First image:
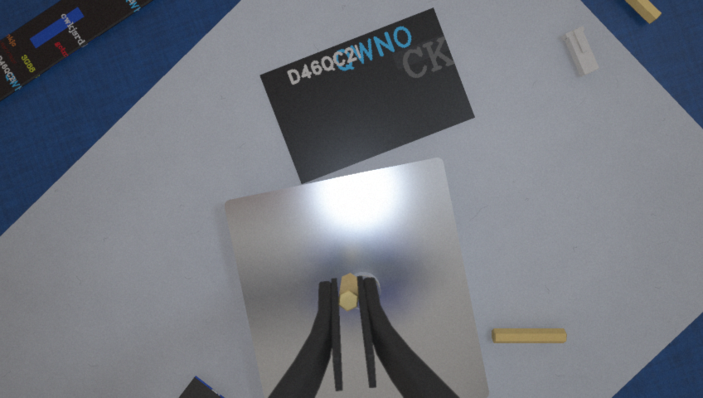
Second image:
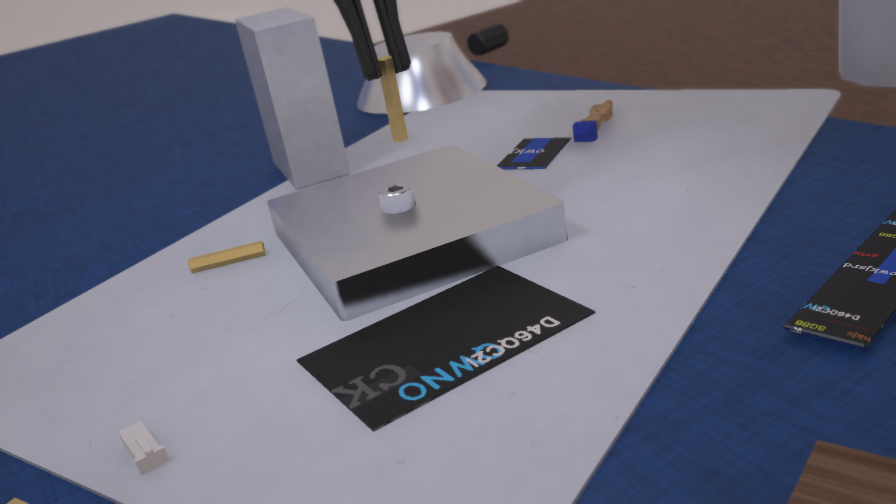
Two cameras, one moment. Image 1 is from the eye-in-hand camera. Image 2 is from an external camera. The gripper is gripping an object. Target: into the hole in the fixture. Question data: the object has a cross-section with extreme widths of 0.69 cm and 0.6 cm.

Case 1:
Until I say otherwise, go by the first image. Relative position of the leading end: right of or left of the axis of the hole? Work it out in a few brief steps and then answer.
Leading end at (349, 281), hole at (363, 292)
Gap along the axis ≈ 22.3 mm
Pushed straight in, it lands at (350, 271)
Its miss has a component of 13.1 px left
Scale that way ≈ 2.4 px/mm
Offset = 13.1 / 2.4 = 5.5 mm
Final answer: Left
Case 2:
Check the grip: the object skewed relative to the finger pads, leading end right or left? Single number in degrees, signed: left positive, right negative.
-2
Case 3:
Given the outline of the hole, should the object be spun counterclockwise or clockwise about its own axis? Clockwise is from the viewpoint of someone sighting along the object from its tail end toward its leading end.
Clockwise
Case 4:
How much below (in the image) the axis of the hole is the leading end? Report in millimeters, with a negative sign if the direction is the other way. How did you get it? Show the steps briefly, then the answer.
Leading end at (349, 281), hole at (363, 292)
Gap along the axis ≈ 22.3 mm
Pushed straight in, it lands at (350, 271)
Its miss has a component of 20.9 px up in the image
Scale that way ≈ 2.39 px/mm
Offset = 20.9 / 2.39 = 8.7 mm
Final answer: -8.7
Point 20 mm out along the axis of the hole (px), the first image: (364, 303)
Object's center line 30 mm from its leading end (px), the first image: (348, 298)
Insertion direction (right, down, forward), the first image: [0.01, -0.02, 1.00]
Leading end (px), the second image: (400, 139)
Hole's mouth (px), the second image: (394, 188)
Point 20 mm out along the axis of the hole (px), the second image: (385, 142)
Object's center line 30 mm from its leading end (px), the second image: (385, 65)
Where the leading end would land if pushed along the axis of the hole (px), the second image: (411, 191)
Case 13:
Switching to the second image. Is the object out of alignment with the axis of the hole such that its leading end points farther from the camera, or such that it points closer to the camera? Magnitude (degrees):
Farther, 1 deg
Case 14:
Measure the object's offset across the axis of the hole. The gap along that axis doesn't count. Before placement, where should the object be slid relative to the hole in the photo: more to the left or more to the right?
It should be slid more to the left.
